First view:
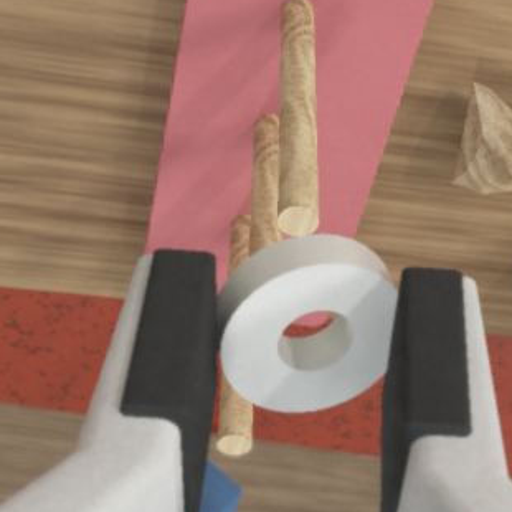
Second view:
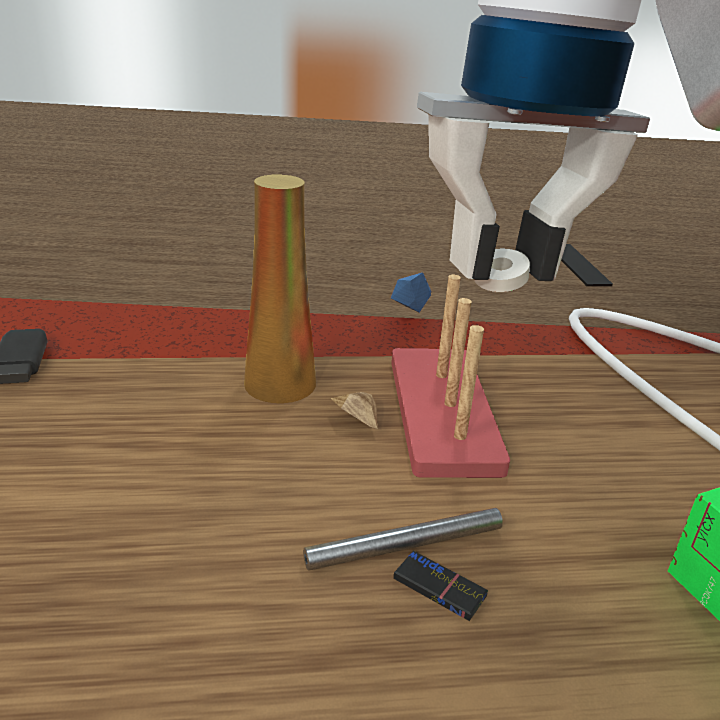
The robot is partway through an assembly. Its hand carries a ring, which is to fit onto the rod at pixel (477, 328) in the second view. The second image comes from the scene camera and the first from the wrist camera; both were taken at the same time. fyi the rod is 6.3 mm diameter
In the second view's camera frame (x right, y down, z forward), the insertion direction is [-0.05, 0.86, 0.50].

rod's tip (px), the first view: (298, 221)
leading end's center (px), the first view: (303, 308)
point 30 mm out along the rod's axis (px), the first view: (298, 373)
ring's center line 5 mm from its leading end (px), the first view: (313, 334)
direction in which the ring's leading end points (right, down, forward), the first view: [-0.29, -0.55, 0.78]
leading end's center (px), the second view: (501, 276)
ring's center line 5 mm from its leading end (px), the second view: (501, 266)
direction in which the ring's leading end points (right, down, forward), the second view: [0.13, 0.75, 0.65]
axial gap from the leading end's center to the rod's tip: 32.4 mm
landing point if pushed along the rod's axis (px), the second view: (489, 344)
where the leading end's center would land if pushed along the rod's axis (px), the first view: (302, 144)

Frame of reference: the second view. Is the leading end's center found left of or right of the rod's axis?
right

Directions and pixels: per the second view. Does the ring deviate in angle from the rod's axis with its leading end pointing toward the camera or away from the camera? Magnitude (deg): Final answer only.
away, 13°

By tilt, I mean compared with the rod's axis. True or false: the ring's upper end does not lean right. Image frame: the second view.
true

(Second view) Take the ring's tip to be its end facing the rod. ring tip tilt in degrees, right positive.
8

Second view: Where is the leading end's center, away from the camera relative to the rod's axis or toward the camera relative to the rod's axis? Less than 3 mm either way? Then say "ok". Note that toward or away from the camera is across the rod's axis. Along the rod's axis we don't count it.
toward

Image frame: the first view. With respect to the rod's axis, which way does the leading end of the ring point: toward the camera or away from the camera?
away

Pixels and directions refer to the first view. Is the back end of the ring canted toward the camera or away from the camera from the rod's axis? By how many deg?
toward, 8°

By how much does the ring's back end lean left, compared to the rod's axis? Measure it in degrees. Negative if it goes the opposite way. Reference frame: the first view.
-13

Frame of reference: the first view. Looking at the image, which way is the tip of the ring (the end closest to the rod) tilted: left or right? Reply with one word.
left
